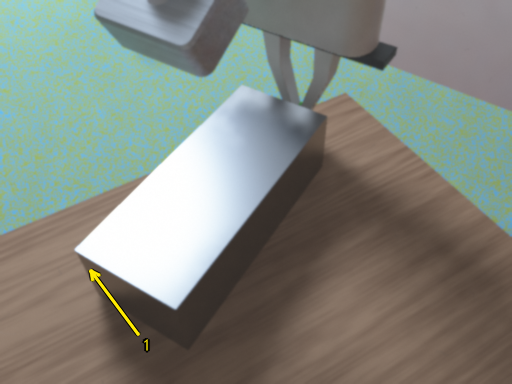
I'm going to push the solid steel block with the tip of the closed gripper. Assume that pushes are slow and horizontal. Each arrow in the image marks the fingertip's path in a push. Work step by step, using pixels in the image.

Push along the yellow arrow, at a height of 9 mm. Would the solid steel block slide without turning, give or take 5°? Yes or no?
Center of mass: (218, 201)
Path: (138, 334) to (91, 271)
Looking along the push, its line passes 78 mm left of the center of mass.
Pushing on the left turns it clockwise.
Answer: No
